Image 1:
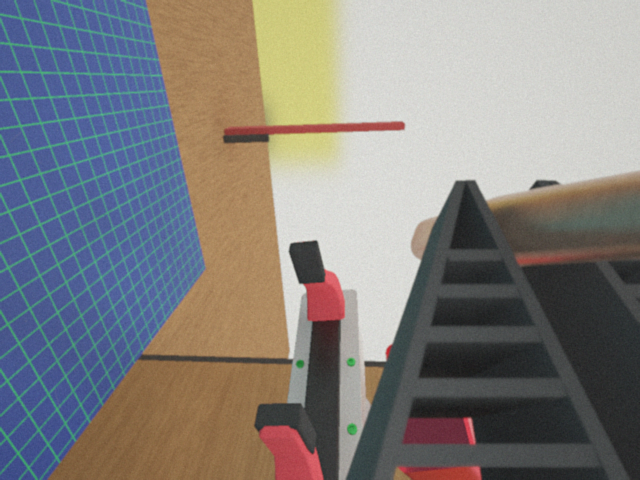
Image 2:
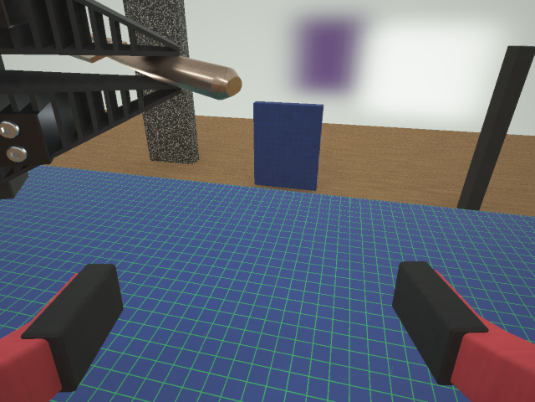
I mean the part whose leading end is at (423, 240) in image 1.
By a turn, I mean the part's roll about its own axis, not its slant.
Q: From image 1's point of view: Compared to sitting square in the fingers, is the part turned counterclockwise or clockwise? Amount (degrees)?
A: 20° clockwise
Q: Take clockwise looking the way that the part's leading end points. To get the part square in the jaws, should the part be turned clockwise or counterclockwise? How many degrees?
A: 20° counterclockwise
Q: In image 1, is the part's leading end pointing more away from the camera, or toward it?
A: away
